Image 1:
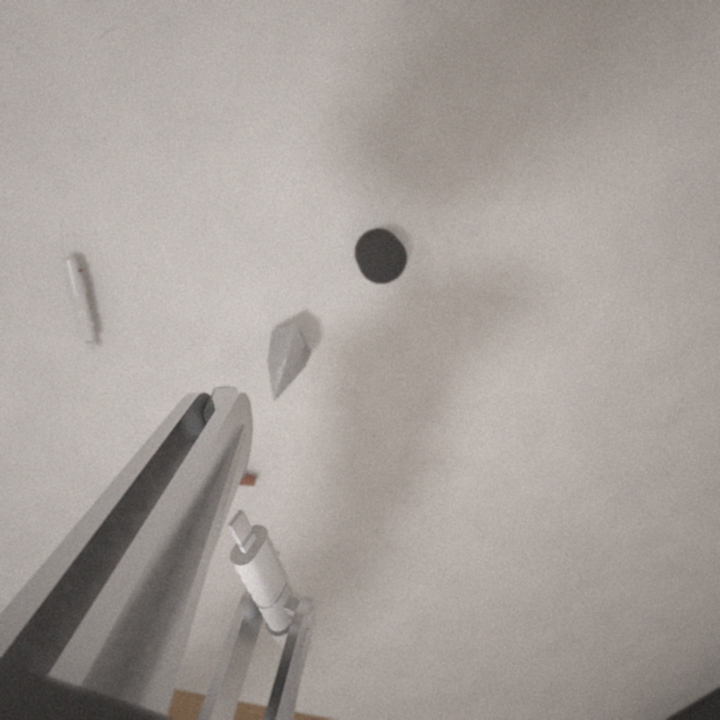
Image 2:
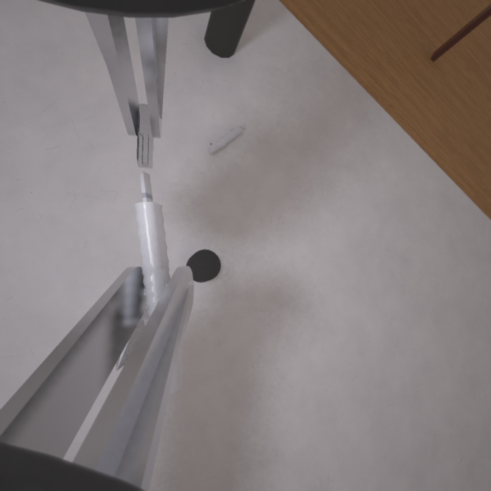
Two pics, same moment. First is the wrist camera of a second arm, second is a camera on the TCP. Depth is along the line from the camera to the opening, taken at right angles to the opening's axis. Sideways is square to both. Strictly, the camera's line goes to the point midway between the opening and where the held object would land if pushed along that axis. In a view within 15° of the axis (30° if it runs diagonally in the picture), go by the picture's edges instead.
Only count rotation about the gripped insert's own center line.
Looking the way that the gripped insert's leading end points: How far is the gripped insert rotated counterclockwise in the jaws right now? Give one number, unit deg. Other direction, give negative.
7.3
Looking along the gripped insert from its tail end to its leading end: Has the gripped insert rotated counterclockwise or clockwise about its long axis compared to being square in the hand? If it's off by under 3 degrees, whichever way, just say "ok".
Counterclockwise
